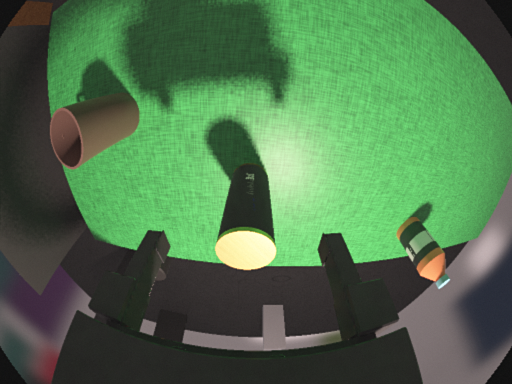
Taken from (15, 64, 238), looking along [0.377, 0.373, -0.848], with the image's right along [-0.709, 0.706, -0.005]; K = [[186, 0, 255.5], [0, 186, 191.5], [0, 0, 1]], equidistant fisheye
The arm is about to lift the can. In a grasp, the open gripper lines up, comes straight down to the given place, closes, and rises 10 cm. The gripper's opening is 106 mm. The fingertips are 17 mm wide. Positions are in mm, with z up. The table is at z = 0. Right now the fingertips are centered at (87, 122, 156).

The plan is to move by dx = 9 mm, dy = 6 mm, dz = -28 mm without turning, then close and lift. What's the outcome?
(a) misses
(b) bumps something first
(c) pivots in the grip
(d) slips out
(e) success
d

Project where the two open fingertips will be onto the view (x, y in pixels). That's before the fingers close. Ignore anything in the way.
(179, 224) and (305, 225)

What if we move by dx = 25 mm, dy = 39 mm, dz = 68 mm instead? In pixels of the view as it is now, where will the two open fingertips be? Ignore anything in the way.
(177, 351) and (334, 352)

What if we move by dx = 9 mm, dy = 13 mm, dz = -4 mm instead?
(178, 249) and (317, 251)
